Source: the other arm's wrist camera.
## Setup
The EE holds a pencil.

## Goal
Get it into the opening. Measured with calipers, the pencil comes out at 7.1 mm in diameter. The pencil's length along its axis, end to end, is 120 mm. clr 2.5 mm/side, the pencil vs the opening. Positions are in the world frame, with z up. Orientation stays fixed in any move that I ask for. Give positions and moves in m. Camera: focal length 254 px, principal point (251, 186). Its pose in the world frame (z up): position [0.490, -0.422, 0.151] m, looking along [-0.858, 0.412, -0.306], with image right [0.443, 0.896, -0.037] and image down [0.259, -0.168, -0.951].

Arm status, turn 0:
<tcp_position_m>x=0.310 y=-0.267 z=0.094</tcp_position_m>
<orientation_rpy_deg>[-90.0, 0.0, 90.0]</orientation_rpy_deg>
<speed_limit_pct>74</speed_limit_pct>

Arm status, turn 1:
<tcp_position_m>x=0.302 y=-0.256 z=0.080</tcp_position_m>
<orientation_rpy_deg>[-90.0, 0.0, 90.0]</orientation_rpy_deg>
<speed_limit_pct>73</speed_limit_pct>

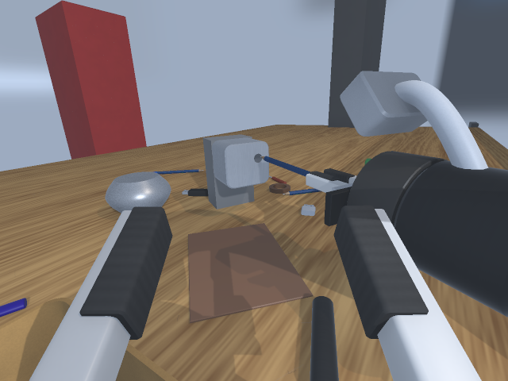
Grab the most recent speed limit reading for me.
73%

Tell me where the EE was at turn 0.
x=0.310 y=-0.267 z=0.094

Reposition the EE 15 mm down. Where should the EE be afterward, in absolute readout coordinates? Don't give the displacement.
x=0.302 y=-0.256 z=0.065
